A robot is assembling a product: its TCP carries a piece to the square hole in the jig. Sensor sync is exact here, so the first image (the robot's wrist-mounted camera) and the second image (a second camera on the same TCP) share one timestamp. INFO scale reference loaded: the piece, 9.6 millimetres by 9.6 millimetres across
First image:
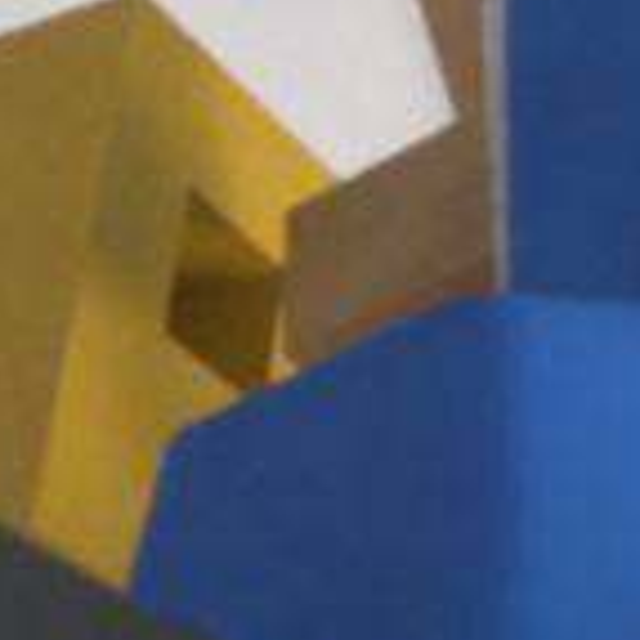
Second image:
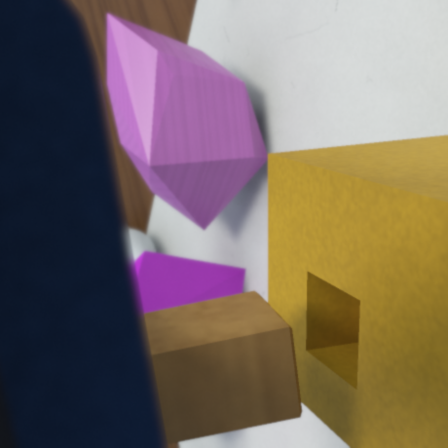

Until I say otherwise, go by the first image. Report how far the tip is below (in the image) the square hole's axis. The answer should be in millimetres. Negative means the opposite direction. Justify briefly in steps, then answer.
Tip at (336, 325), square hole at (227, 299)
Gap along the axis ≈ 7.8 mm
Pushed straight in, it lands at (220, 354)
Its miss has a component of 51.0 px down in the image
Scale that way ≈ 17.88 px/mm
Offset = 51.0 / 17.88 = 2.9 mm
=> 2.9
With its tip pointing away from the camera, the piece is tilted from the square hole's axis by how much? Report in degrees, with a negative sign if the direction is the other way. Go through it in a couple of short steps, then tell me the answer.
If it were straight, the piece would be seen about 59° from end-on
It's seen about 58° from end-on
Its rear end leans 59 - 58 = 1° towards the camera, so its tip points away from the camera
=> 1
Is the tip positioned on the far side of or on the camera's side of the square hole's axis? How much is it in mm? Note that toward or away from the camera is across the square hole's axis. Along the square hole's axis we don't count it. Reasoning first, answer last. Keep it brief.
The first image: tip at (336, 325), square hole at (227, 299)
The second image: tip at (280, 349), square hole at (330, 327)
Let g be the gap along the axis, d the offset away from the first image's camera, and s the offset downward in the first image
s ≈ 2.9 mm
In the first image it looks 5.4 mm out along the axis: 0.84 g + 0.55 d - 0.01 s = 5.4
In the second image it looks 1.5 mm across the axis (down is positive): -0.98 d - 0.18 s = 1.5
Solving: g = 7.8 mm, d = -2.1 mm
=> camera's side, 2.1 mm
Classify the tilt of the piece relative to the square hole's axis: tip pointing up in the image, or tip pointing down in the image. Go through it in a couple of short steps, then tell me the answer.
Tip at (336, 325)
10 mm back along its center line: (482, 253)
If it were straight, that would be at (495, 286)
The difference has a component of 35.0 px up in the image
At about 19.3 px/mm, that's 35.0 / 19.3 = 1.8 mm
Its rear end leans asin(1.8 / 10) = 10° that way, so its tip points down in the image
=> down
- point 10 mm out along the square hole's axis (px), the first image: (375, 261)
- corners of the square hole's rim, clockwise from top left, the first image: (189, 183), (285, 269), (265, 416), (163, 332)
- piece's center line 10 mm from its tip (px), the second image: (183, 369)
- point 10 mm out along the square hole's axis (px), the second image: (244, 340)
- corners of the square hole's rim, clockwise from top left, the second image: (307, 270), (360, 300), (357, 390), (305, 350)
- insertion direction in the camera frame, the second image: [0.98, -0.11, 0.15]
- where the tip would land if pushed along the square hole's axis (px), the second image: (350, 339)
